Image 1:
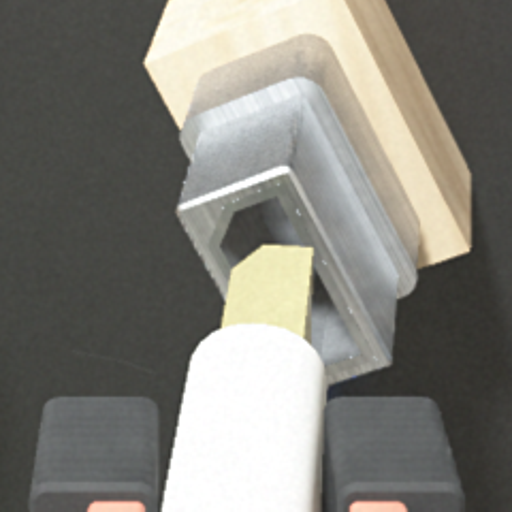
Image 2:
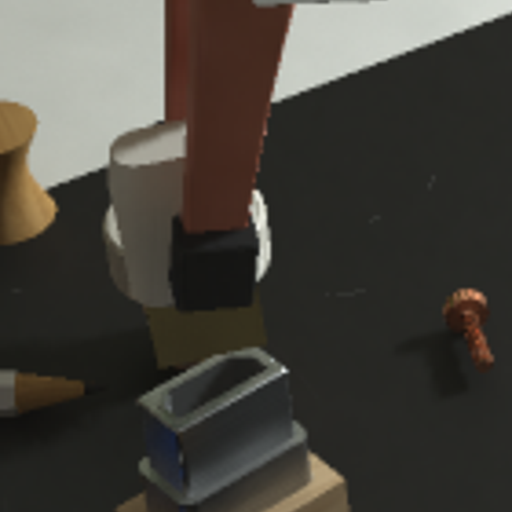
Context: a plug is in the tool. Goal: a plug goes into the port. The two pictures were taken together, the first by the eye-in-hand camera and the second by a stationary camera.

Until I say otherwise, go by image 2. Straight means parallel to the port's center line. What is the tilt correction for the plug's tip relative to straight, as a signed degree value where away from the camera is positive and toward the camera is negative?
-1.6°
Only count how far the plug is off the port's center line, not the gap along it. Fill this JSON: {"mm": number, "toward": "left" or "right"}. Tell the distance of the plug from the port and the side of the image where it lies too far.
{"mm": 0.8, "toward": "right"}
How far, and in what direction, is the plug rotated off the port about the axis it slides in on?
26.4 degrees clockwise
